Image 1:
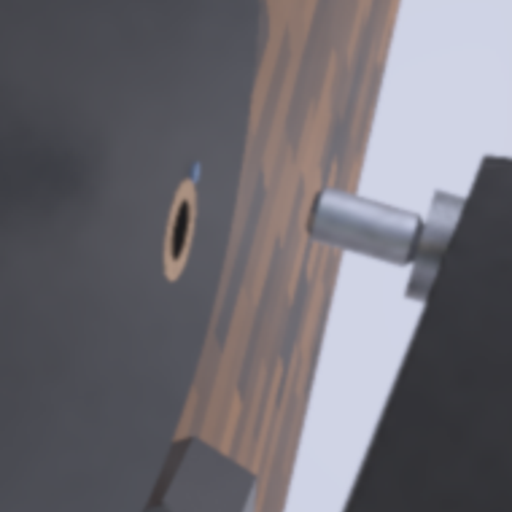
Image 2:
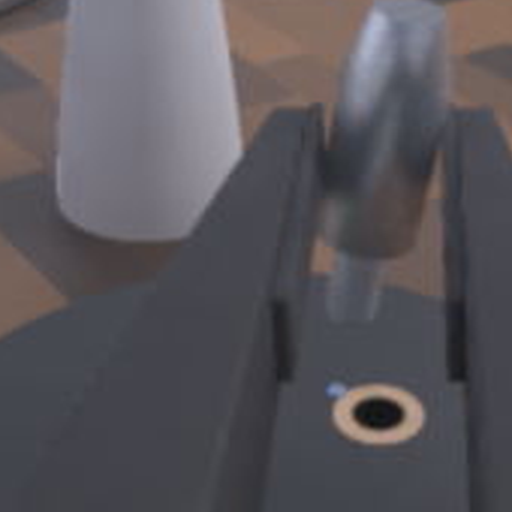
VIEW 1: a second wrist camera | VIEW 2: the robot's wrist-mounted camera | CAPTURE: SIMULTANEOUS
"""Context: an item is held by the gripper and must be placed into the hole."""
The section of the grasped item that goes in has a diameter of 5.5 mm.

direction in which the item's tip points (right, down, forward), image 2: [-0.19, 0.87, 0.46]
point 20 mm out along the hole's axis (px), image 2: [388, 263]
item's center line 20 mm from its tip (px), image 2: [380, 155]
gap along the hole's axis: 12.4 mm
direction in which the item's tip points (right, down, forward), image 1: [-0.95, -0.28, -0.09]
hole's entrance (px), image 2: [378, 413]
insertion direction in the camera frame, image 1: [-0.98, -0.17, -0.04]
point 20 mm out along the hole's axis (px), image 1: [381, 265]
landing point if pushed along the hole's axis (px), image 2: [344, 405]
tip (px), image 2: [348, 315]
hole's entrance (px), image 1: [180, 229]
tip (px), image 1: [311, 211]

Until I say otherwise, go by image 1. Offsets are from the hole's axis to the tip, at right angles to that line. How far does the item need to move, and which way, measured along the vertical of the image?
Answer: 4.0 mm toward the bottom
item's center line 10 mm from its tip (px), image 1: [409, 240]

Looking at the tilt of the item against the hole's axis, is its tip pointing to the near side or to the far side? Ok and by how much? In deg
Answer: 2.7° to the near side

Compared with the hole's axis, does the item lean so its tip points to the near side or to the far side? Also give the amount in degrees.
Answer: 2.7° to the near side

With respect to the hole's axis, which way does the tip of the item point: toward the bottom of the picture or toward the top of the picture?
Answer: up
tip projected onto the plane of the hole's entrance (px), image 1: [185, 188]
